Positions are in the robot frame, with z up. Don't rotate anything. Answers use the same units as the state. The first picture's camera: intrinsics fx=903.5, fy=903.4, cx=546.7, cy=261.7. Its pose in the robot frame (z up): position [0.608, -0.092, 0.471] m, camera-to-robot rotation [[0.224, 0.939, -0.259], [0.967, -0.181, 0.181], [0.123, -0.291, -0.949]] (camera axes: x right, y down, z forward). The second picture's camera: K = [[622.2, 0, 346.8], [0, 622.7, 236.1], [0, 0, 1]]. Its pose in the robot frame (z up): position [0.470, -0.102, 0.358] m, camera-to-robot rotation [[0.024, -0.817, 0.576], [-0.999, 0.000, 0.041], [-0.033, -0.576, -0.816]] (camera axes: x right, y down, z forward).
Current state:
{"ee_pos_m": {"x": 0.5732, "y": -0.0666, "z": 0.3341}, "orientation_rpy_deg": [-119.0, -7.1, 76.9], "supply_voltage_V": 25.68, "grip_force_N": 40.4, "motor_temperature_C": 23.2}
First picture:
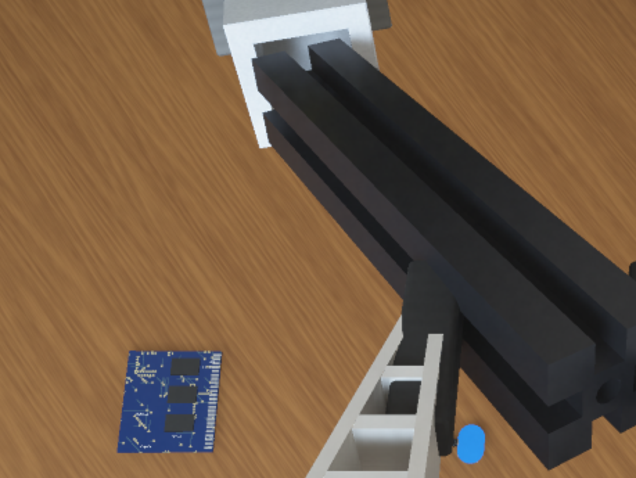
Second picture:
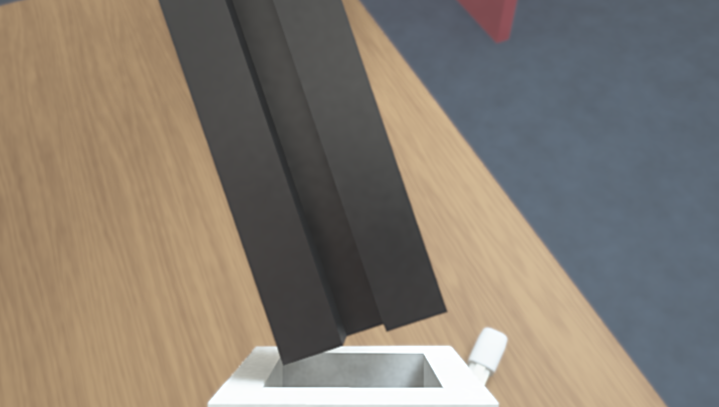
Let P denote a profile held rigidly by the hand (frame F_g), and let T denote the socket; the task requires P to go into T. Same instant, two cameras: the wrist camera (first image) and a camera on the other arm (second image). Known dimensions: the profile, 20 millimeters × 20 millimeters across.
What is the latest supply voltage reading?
25.68 V
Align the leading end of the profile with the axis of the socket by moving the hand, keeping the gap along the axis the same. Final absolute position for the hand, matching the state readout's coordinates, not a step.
{"x": 0.5733, "y": -0.0646, "z": 0.3339}
